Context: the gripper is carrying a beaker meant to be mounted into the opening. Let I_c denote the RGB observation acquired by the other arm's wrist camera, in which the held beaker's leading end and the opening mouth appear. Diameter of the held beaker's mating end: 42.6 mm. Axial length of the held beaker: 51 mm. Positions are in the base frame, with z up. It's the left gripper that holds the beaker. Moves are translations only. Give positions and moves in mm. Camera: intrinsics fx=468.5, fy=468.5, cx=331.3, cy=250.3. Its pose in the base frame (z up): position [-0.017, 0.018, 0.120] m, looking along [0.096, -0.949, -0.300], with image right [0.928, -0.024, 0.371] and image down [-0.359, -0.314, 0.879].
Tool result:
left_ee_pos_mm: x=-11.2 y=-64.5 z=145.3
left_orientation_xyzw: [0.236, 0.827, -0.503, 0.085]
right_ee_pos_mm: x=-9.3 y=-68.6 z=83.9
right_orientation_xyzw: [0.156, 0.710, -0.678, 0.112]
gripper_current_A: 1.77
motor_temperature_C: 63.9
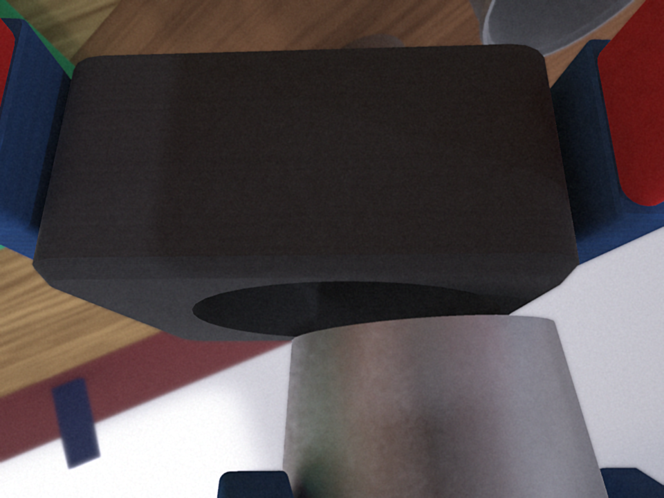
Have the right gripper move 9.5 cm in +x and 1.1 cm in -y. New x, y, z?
x=85.7 y=-79.6 z=83.9

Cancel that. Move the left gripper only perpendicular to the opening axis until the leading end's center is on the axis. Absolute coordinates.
x=-22.6 y=-71.0 z=140.7
